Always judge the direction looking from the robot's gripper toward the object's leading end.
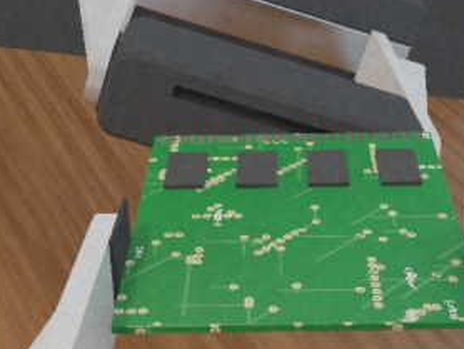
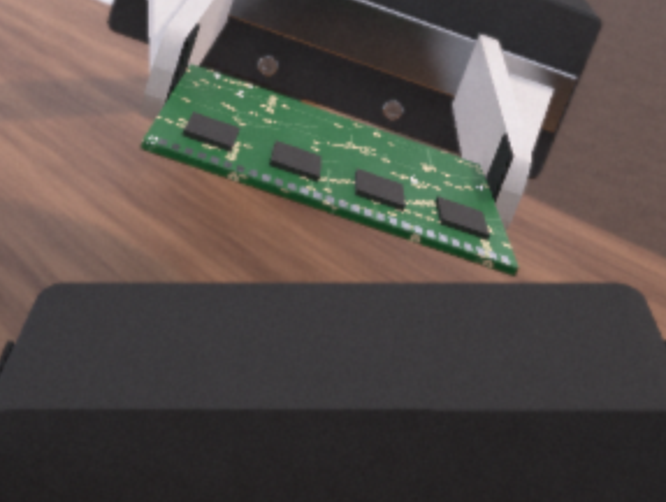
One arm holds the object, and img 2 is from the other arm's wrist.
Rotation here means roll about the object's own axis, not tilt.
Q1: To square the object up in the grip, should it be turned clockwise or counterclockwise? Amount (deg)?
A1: 0 degrees
